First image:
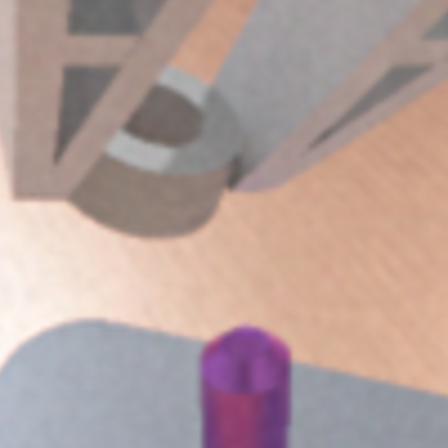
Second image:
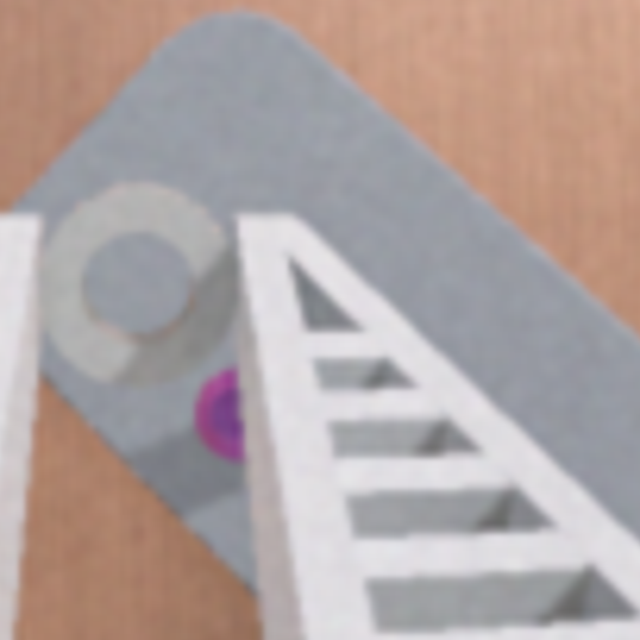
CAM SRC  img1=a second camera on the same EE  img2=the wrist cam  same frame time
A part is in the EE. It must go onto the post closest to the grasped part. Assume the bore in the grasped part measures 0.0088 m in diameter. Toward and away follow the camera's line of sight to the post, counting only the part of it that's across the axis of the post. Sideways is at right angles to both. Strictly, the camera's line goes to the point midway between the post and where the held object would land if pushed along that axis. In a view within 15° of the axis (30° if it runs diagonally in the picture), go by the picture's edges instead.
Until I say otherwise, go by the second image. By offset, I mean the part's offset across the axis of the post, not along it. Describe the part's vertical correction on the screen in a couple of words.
Move it down
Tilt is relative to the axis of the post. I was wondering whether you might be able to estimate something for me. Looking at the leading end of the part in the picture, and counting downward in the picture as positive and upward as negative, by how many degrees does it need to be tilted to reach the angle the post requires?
+12°
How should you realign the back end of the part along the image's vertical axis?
Tilt it up
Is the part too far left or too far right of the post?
left
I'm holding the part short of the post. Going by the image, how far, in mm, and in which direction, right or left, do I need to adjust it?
5.0 mm, right
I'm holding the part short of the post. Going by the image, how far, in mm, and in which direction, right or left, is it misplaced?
5.0 mm, left
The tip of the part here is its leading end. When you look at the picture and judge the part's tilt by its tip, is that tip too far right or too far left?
The tip is too far left.
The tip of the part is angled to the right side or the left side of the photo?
It is angled to the left side.
